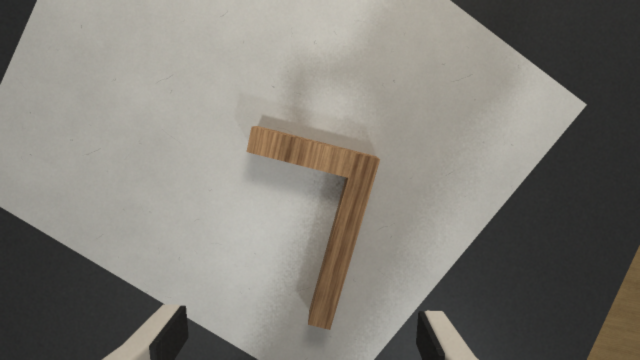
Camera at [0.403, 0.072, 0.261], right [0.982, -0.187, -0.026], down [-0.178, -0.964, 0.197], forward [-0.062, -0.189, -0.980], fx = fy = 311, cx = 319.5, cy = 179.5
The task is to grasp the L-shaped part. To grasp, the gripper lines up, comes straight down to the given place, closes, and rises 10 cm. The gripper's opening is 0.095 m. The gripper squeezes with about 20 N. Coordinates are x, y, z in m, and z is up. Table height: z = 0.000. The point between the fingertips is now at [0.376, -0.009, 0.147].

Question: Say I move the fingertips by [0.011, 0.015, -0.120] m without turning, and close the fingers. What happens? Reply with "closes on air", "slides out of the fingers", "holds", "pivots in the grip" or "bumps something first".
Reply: closes on air

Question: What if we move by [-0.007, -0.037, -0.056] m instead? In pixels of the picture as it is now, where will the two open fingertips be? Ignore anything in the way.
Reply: [232, 318] and [387, 321]

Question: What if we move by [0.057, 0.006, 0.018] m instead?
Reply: [316, 313] and [595, 320]
